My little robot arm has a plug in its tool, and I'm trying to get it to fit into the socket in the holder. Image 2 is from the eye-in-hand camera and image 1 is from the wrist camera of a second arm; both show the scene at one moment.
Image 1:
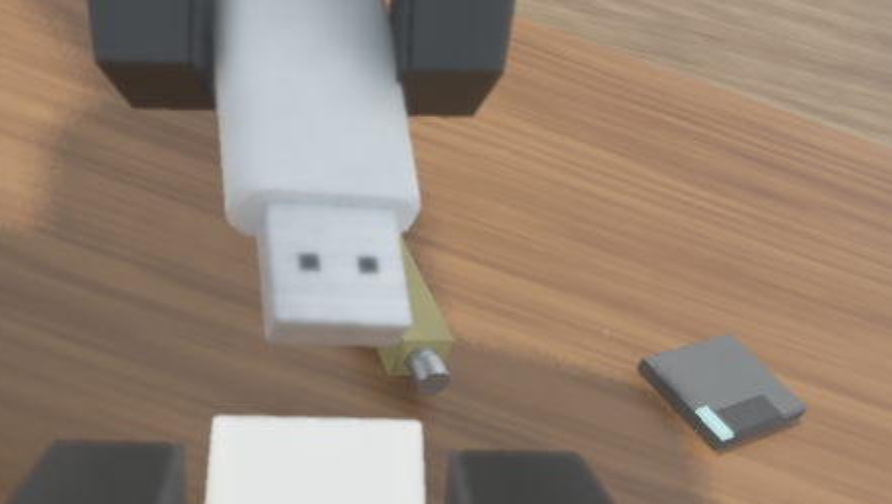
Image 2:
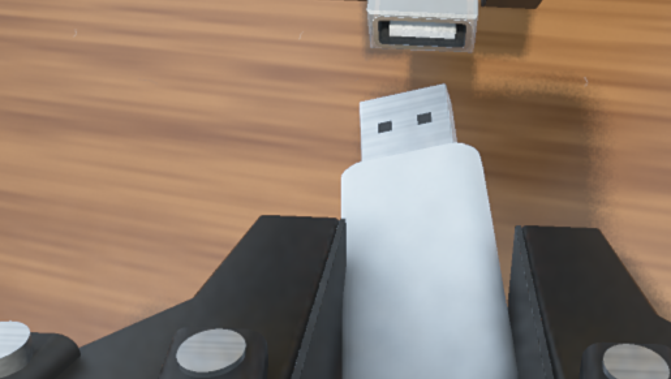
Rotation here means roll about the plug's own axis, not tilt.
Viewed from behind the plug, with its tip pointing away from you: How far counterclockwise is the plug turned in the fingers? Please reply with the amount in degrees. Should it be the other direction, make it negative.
14
